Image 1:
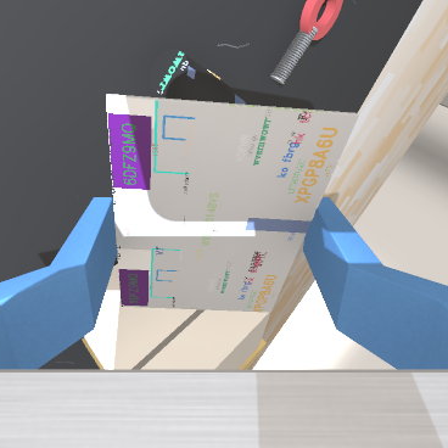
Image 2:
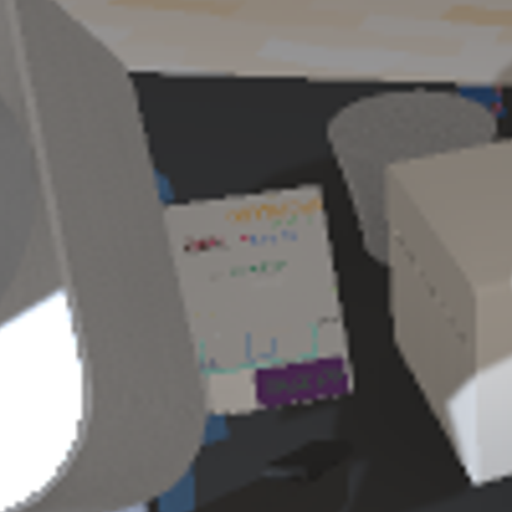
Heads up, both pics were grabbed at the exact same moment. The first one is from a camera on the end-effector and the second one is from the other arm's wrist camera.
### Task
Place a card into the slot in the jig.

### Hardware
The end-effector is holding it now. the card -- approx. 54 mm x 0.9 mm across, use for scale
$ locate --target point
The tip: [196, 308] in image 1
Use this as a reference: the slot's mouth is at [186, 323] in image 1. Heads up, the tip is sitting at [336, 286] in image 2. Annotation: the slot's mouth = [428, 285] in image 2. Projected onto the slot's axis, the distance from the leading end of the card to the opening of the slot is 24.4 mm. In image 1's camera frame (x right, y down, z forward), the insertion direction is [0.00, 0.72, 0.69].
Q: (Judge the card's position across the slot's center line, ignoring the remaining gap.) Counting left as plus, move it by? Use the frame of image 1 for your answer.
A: 4.1 mm
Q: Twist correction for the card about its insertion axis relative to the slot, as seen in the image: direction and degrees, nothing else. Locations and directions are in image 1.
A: counterclockwise 42°
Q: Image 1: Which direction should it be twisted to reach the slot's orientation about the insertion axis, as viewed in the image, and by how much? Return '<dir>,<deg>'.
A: counterclockwise,42
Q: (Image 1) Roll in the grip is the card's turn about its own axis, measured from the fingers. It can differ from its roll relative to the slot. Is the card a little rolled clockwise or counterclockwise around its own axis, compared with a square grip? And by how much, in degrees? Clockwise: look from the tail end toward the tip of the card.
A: 0°
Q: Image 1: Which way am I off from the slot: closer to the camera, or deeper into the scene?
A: Closer to the camera.
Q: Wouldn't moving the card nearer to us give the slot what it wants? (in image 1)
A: No
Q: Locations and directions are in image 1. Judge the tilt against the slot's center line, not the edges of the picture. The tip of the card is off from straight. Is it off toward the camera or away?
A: toward
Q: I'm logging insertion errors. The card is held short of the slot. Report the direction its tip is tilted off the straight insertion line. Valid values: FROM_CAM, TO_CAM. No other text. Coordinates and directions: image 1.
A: TO_CAM
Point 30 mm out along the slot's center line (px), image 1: [185, 289]
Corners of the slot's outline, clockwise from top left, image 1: [129, 370], [230, 279], [234, 283], [133, 376]
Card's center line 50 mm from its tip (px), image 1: [214, 216]
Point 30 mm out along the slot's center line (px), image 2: [317, 311]
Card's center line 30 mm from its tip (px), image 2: [216, 305]
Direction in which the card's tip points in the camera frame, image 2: [0.97, -0.14, 0.19]
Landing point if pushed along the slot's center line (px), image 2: [427, 265]
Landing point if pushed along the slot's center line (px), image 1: [196, 334]
